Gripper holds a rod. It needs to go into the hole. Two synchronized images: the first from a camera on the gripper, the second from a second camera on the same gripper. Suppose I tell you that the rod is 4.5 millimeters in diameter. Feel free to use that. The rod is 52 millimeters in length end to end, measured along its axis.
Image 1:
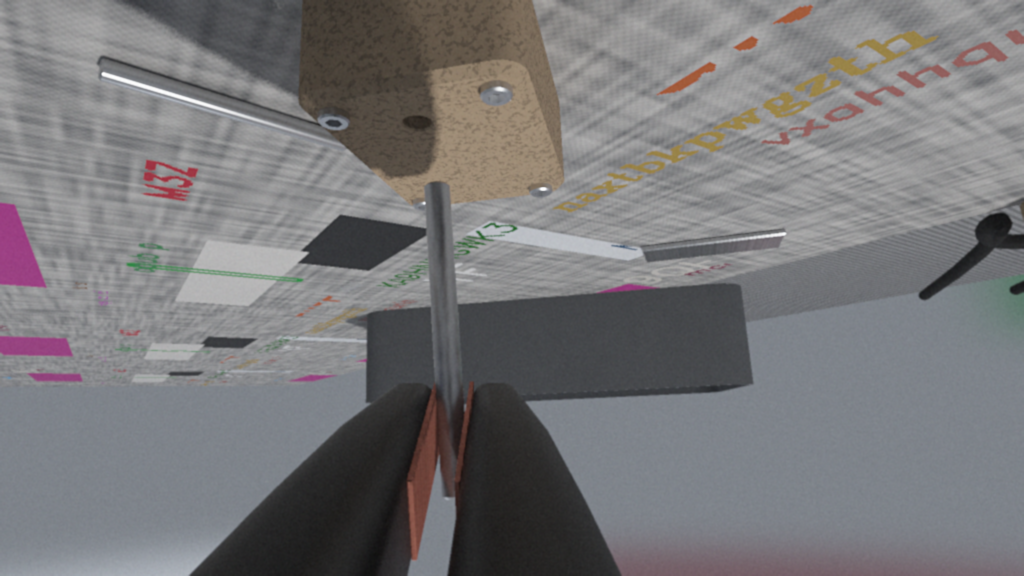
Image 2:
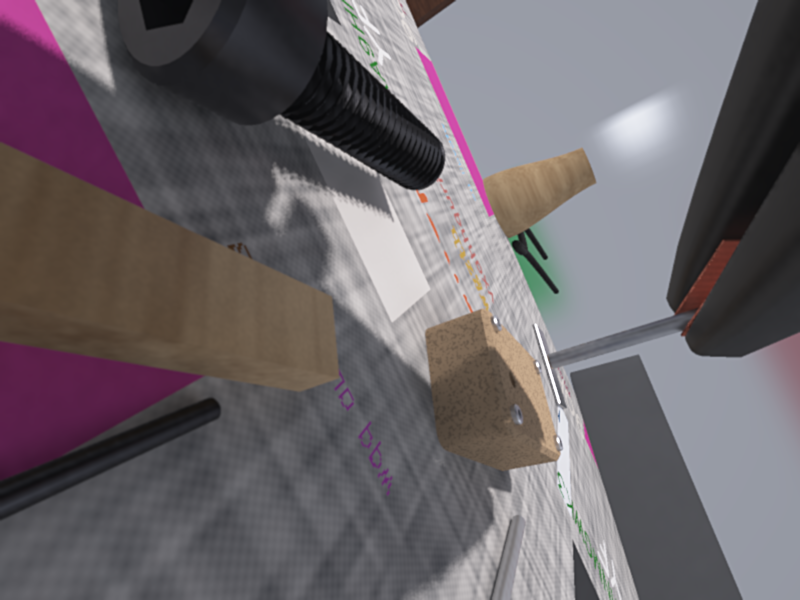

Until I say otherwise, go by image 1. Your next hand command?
Swing the rod's tail end 3° left, pivoting on its tip. Shift the rod 3 mm left and 1 mm toward the camera. Then guide it straight in.
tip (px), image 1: [436, 184]
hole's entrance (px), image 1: [417, 123]
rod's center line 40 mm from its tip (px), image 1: [451, 418]
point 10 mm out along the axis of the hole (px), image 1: [418, 176]
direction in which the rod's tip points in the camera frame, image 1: [-0.08, -0.98, 0.18]
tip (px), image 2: [549, 362]
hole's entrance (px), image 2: [512, 379]
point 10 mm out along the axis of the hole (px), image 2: [545, 370]
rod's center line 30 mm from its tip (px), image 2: [660, 328]
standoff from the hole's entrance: 11 mm
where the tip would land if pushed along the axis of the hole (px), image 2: [512, 372]
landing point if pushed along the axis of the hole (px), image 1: [436, 125]
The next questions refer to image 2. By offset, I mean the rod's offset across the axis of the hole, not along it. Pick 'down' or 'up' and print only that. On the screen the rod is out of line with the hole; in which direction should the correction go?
down
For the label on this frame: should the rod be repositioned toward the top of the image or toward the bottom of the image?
Bottom
